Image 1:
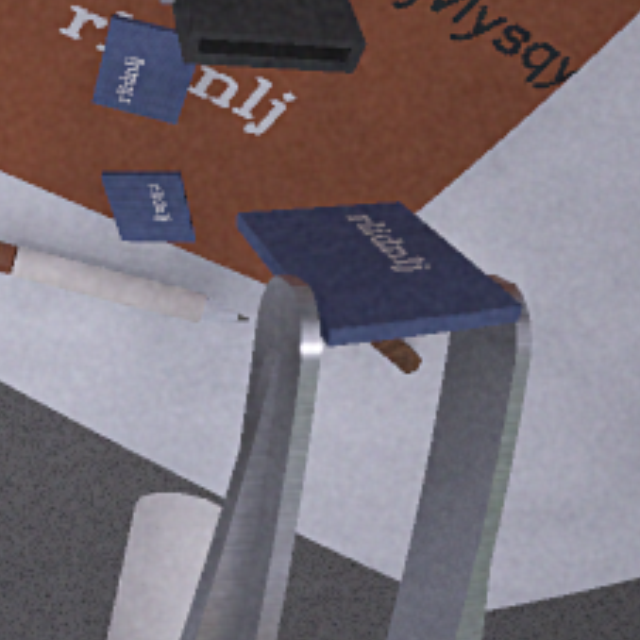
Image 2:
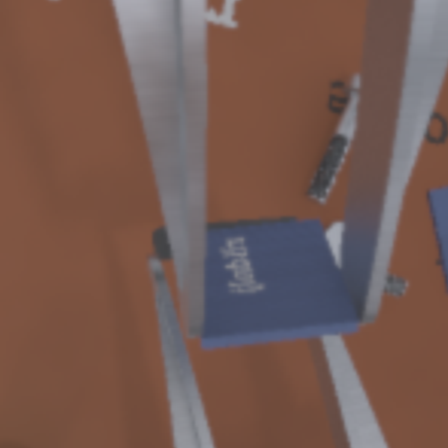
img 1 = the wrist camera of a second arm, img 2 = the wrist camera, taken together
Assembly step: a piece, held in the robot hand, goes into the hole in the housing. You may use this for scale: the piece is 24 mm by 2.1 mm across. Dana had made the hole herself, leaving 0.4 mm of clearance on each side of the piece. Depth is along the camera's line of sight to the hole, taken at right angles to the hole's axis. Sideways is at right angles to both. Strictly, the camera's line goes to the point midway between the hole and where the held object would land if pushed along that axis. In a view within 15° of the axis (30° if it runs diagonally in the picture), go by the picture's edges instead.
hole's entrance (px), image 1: (276,52)
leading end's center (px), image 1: (320,213)
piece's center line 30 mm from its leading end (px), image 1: (422,318)
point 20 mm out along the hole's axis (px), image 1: (304,151)
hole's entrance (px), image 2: (229,237)
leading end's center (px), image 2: (252,230)
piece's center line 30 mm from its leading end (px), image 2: (278,328)
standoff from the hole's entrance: 30.6 mm
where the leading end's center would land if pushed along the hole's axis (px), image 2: (229,236)
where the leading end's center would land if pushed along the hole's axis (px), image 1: (276,54)
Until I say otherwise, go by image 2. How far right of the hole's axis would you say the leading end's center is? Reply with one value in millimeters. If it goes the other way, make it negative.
-0.1
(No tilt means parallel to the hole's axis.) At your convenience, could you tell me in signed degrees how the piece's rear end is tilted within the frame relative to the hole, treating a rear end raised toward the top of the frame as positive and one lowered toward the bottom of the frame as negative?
-31°
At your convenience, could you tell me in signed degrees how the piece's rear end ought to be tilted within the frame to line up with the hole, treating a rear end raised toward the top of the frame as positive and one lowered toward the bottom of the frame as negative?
+31°
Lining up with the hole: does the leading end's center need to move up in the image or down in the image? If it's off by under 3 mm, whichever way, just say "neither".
neither
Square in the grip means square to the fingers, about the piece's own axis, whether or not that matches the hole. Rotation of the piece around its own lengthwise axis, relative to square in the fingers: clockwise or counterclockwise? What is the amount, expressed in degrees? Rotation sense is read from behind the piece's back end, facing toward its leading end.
counterclockwise, 4°
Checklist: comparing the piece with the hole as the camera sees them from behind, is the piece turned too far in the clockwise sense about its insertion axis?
No
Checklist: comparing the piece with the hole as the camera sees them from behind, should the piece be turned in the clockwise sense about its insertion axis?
Yes
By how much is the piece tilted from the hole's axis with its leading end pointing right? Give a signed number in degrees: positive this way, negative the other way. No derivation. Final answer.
-1
